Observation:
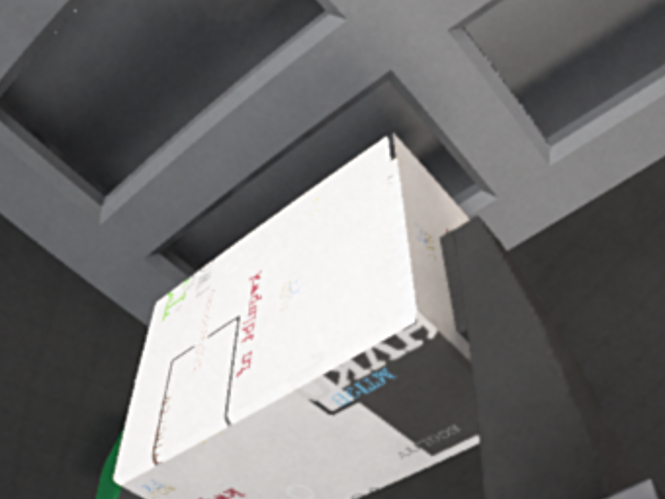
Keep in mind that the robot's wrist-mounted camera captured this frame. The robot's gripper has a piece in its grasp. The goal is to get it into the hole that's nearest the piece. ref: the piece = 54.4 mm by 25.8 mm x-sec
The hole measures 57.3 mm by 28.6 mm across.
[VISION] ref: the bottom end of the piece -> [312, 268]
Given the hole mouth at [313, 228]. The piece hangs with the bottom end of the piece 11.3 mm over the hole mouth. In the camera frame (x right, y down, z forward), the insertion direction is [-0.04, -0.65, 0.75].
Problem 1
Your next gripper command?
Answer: It's lined up and straight, so slide it straight in.
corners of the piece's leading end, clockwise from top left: [163, 300], [391, 136], [477, 233], [254, 368]
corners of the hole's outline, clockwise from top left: [156, 259], [388, 85], [483, 196], [257, 338]
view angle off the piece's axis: 40 degrees
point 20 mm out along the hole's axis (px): [310, 301]
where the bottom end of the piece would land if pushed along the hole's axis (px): [314, 229]
